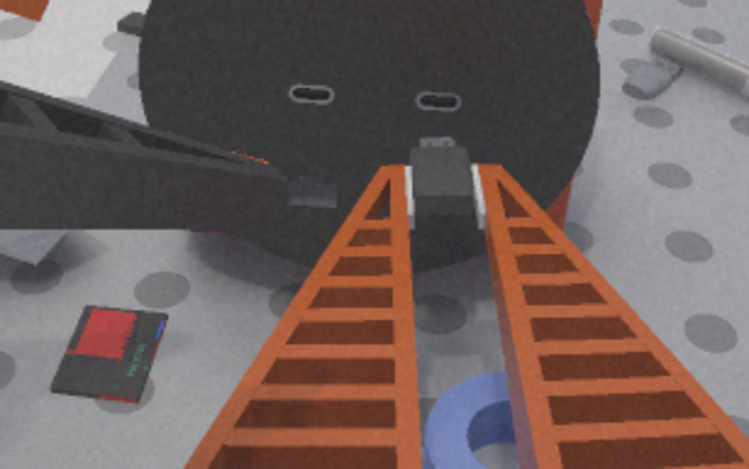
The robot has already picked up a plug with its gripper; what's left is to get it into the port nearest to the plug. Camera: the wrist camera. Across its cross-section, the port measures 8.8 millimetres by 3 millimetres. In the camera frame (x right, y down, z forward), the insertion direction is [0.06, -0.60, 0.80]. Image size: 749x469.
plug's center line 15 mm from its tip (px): (440, 174)
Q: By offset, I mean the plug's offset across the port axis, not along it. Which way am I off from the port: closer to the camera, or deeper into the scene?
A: Deeper into the scene.
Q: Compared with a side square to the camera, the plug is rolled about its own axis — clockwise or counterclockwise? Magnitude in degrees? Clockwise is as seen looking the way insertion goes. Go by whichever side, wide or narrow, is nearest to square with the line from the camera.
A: 7.2° clockwise
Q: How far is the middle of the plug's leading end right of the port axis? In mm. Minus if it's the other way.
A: -0.4
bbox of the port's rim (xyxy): [419, 95, 457, 107]
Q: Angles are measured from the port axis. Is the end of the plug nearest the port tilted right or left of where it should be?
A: left
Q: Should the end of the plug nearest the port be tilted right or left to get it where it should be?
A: right
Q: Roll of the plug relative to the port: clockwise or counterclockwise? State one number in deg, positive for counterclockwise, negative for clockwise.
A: 2.5
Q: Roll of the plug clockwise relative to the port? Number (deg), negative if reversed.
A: -2.5
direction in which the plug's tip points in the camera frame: [-0.01, -0.53, 0.85]
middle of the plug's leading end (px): (436, 141)
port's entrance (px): (438, 101)
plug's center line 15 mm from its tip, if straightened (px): (435, 179)
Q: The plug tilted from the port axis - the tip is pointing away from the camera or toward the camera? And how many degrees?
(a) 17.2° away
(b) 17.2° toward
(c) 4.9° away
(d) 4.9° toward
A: c
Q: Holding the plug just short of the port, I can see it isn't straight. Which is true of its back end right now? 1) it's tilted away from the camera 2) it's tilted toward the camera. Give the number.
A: 2
